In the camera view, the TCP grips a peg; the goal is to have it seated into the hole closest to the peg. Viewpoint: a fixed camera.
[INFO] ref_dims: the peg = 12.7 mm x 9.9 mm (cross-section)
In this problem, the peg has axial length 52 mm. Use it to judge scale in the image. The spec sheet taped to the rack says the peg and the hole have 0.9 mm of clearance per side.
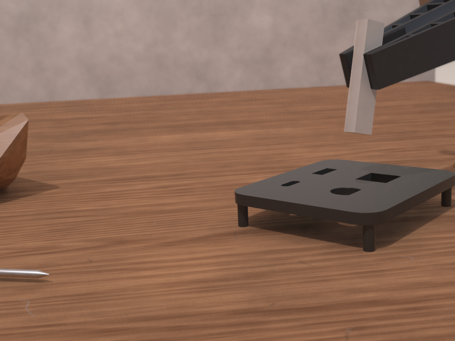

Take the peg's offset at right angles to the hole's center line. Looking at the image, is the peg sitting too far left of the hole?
No
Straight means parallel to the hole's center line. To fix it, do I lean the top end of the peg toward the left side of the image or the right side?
Left side
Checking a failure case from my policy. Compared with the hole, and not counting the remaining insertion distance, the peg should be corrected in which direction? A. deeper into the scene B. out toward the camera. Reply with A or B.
B
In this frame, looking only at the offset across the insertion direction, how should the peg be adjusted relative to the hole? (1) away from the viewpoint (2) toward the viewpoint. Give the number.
2
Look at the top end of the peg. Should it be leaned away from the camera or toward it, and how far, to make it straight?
Toward the camera, 12 degrees
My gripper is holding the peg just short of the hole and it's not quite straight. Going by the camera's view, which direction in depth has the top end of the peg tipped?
Away from the camera
